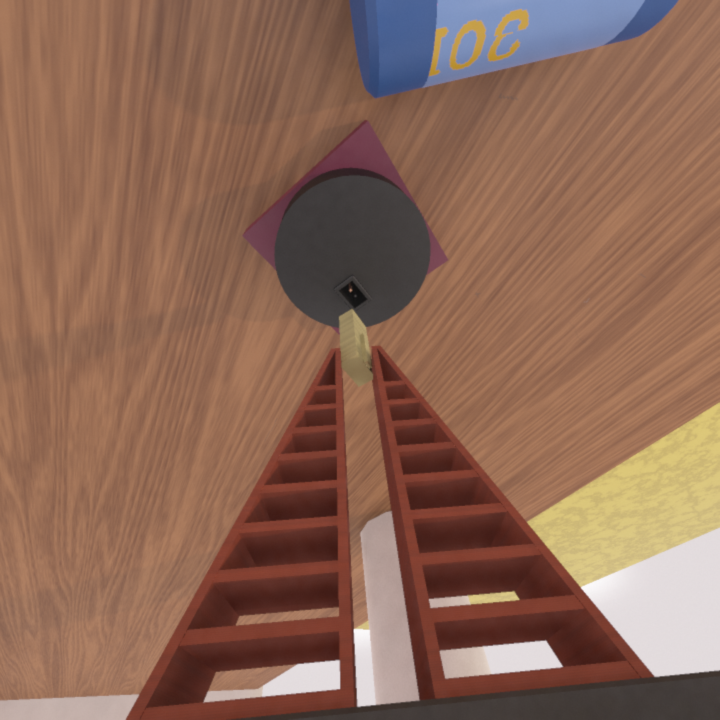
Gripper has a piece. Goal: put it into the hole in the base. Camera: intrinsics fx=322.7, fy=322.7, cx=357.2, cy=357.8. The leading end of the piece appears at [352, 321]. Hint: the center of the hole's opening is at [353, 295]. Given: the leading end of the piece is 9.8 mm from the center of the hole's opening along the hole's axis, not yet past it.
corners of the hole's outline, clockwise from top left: [338, 290], [352, 280], [367, 299], [354, 308]
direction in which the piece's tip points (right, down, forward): [-0.07, -0.60, 0.80]
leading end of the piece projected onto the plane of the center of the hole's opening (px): [350, 307]
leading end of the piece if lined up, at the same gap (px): [355, 308]
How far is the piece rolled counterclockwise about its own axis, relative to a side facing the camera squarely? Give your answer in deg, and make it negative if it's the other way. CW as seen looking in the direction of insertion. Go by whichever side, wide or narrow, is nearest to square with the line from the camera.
28
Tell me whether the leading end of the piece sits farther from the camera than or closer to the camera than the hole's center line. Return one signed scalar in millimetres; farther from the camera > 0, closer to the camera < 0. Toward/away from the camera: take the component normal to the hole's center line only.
5.2
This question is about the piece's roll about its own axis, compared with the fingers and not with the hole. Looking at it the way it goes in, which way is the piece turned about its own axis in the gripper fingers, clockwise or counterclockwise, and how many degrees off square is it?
31° counterclockwise
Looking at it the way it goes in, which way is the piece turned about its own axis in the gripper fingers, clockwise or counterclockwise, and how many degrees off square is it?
31° counterclockwise
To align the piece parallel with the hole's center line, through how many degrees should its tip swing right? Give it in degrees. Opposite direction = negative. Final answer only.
-1
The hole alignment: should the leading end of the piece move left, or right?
right
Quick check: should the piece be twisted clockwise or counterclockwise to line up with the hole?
counterclockwise
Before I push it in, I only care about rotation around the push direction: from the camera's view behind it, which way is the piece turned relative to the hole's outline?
Clockwise
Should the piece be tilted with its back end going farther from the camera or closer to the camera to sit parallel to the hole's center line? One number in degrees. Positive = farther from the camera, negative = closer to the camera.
2
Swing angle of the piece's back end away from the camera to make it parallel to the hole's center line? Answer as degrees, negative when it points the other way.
2
